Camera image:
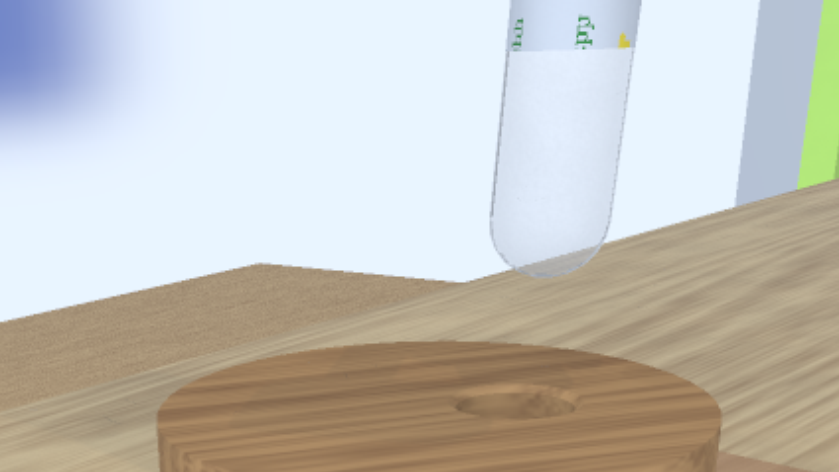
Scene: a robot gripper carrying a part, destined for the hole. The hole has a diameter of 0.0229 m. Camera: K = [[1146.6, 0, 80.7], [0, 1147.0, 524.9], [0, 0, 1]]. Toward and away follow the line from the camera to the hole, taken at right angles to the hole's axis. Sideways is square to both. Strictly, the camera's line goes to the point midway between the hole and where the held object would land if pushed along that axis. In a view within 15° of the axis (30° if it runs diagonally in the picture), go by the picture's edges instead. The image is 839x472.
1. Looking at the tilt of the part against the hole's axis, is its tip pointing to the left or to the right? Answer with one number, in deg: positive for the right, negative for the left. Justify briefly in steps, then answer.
Tip at (542,275)
30 mm back along its center line: (561,112)
If it were straight, that would be at (552,112)
The difference has a component of 9.2 px to the right
At about 5.84 px/mm, that's 9.2 / 5.84 = 1.6 mm
Its upper end leans asin(1.6 / 30) = 3° that way, so its tip points to the left
=> -3
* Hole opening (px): (514,400)
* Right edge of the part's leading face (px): (554,276)
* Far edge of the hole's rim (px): (516,385)
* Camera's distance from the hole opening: 25.0 cm
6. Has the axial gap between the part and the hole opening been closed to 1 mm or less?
No
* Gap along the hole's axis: 24.8 mm
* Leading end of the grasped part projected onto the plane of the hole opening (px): (534,398)
